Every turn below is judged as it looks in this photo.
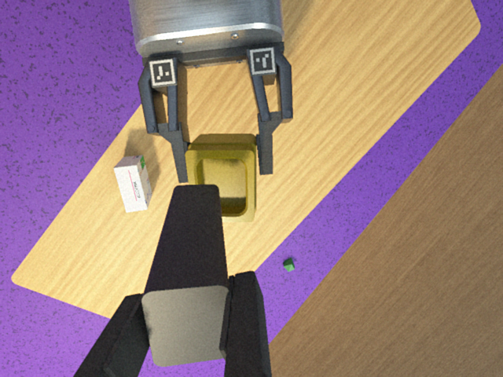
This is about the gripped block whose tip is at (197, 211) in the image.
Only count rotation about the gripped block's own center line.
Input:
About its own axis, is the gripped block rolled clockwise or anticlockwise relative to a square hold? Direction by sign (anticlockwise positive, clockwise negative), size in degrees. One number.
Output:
-18
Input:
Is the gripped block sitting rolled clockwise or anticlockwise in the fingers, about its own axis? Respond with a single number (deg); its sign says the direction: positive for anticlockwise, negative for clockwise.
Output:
-18
